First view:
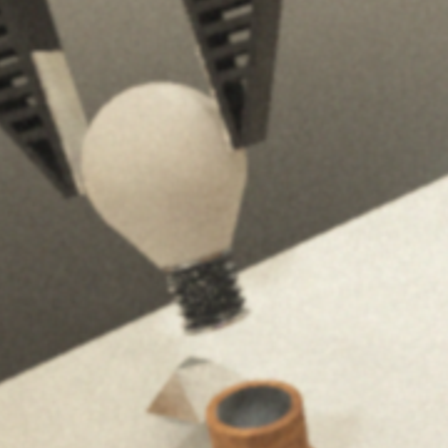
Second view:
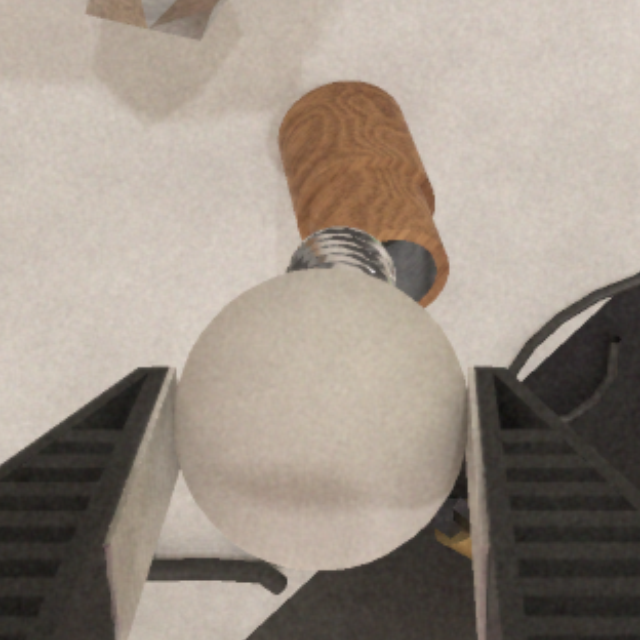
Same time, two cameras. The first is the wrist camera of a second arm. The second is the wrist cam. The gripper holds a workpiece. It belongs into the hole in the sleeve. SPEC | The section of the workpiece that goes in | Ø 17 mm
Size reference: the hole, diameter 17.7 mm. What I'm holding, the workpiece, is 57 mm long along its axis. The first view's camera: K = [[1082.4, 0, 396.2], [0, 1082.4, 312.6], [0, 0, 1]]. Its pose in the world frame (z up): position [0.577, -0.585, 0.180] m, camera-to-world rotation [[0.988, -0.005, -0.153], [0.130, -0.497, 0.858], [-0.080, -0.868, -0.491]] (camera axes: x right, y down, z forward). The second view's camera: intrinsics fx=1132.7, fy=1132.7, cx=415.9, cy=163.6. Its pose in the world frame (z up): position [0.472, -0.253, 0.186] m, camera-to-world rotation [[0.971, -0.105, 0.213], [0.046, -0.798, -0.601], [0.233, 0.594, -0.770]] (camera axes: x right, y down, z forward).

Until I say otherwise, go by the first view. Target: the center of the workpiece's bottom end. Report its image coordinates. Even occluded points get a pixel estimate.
(217, 324)

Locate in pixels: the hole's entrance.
(254, 406)

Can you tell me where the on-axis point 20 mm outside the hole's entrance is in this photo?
(240, 330)

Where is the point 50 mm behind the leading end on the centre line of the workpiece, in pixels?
(149, 116)

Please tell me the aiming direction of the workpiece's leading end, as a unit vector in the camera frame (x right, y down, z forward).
[0.28, 0.94, 0.20]

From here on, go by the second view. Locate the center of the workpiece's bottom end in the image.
(341, 272)

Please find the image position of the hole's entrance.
(387, 278)

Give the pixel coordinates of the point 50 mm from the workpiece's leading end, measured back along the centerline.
(315, 473)

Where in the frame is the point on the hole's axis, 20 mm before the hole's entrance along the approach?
(414, 361)

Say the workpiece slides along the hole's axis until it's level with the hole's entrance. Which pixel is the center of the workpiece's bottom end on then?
(327, 220)

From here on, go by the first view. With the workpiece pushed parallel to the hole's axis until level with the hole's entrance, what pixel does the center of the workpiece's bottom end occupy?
(226, 370)

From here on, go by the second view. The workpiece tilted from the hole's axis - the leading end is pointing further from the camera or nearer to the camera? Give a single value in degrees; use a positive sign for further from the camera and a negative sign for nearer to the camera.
18

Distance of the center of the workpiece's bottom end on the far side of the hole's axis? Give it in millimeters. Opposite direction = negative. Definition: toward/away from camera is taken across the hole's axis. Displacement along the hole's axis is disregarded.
-17

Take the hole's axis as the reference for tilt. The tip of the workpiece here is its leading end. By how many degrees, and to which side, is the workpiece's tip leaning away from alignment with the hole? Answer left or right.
10 degrees, right
